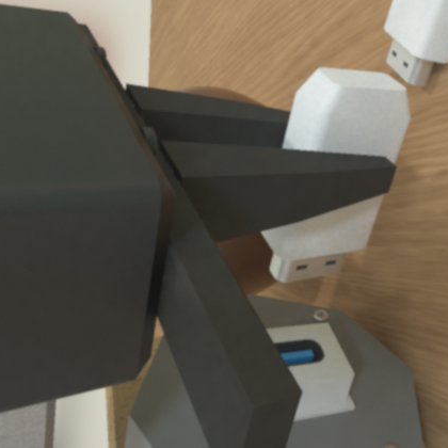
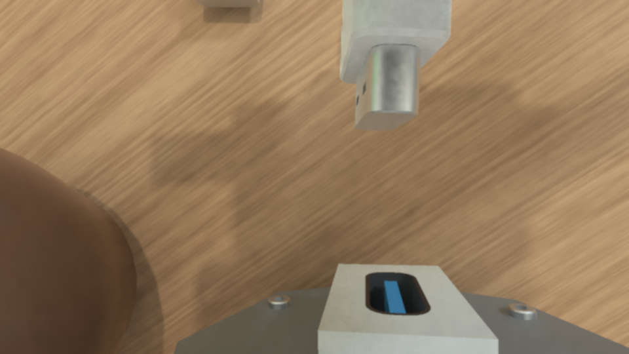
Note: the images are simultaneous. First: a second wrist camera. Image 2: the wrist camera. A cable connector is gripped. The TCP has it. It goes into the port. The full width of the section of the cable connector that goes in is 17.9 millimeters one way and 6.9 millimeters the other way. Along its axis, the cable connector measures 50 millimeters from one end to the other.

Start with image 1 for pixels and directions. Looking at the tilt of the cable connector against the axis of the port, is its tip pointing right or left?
left
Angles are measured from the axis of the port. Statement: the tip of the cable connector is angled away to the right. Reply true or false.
false
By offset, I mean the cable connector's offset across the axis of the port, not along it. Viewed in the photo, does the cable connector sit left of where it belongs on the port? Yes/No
Yes
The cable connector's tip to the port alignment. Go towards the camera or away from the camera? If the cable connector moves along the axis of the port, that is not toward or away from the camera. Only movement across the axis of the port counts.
towards
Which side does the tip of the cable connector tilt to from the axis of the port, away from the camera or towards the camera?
away
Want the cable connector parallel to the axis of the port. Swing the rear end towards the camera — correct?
no
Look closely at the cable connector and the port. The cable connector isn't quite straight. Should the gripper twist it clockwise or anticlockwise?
clockwise
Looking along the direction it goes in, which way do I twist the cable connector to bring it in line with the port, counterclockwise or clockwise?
Twist it 8° clockwise.
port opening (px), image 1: [287, 353]
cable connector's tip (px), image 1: [305, 269]
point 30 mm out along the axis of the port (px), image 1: [313, 258]
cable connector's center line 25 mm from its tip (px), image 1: [332, 182]
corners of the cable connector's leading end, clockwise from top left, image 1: [266, 265], [330, 255], [343, 273], [278, 284]
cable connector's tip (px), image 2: [382, 123]
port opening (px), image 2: [393, 289]
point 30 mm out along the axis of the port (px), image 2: [390, 96]
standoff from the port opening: 26 mm
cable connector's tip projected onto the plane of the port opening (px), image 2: [385, 290]
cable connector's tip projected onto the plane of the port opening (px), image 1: [284, 350]
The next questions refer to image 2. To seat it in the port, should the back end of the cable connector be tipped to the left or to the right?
left
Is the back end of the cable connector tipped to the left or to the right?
right
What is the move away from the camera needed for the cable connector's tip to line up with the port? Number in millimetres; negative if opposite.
1
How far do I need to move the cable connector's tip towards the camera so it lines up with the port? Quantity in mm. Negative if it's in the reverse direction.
-1
